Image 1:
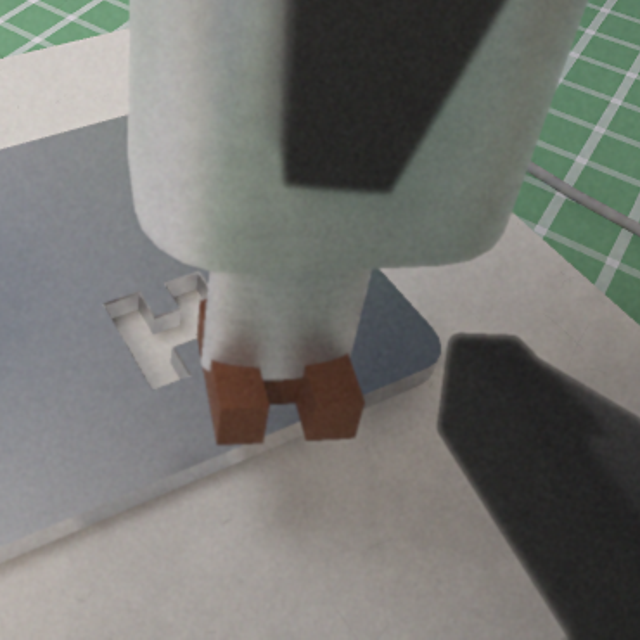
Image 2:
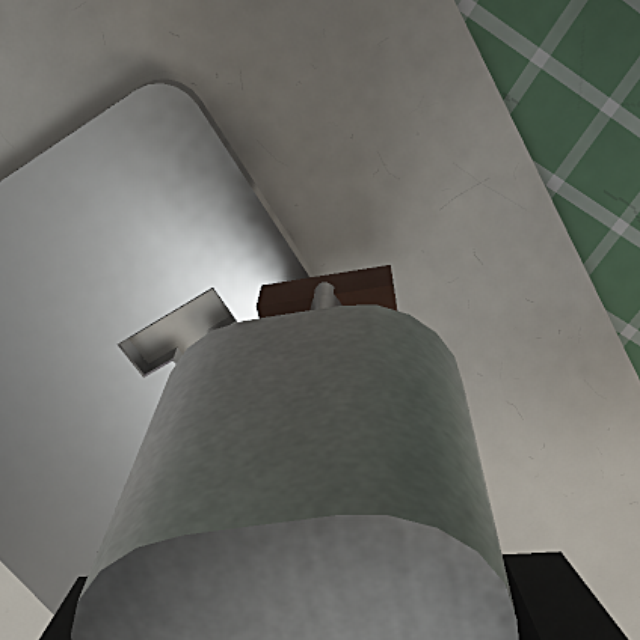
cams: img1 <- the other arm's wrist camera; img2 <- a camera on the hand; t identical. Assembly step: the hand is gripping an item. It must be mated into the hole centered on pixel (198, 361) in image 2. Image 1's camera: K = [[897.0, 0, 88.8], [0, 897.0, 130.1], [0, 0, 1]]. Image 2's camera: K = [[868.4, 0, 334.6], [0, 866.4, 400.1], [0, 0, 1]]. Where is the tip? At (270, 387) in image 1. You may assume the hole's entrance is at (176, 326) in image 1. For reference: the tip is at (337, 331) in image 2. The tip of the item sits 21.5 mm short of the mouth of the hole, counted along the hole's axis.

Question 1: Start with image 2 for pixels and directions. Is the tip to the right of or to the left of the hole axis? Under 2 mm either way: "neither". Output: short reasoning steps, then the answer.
Tip at (337, 331), hole at (198, 361)
Gap along the axis ≈ 21.5 mm
Pushed straight in, it lands at (334, 287)
Its miss has a component of 125.9 px to the right
Scale that way ≈ 5.06 px/mm
Offset = 125.9 / 5.06 = 24.9 mm
Answer: Right
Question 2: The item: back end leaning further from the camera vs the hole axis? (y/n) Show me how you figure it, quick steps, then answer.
If it were straight, the item would be seen about 23° from end-on
It's seen about 25° from end-on
Its back end leans 25 - 23 = 2° further from the camera, so its tip points nearer to the camera
Answer: Yes
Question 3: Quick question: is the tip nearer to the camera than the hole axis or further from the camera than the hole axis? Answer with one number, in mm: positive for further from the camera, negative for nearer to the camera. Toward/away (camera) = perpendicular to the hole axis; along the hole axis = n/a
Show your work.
Image 2: tip at (337, 331), hole at (198, 361)
Image 1: tip at (270, 387), hole at (176, 326)
Let g be the gap along the axis, d the offset away from image 2's camera, and s the offset to the right in image 2
s ≈ 24.9 mm
In image 2 it looks -11.3 mm out along the axis: 0.44 g + 0.89 d - 0.14 s = -11.3
In image 1 it looks -7.8 mm out along the axis: 0.62 g + 0.09 d - 0.78 s = -7.8
Solving: g = 21.6 mm, d = -19.4 mm
Answer: -19.4
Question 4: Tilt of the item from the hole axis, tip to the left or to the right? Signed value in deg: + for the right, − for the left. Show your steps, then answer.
Tip at (337, 331)
50 mm back along its center line: (329, 502)
If it were straight, that would be at (348, 492)
The difference has a component of 17.2 px to the left
At about 8.14 px/mm, that's 17.2 / 8.14 = 2.1 mm
Its back end leans asin(2.1 / 50) = 2° that way, so its tip points to the right
Answer: 2
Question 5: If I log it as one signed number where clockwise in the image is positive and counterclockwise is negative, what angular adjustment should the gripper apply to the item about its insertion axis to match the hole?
-21°
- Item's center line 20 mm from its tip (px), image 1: (284, 305)
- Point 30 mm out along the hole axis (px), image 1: (188, 224)
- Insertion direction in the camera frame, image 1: [-0.01, 0.77, 0.64]
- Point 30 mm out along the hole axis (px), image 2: (178, 435)
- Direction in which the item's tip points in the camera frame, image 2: [0.02, -0.49, 0.87]
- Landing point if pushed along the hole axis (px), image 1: (254, 457)
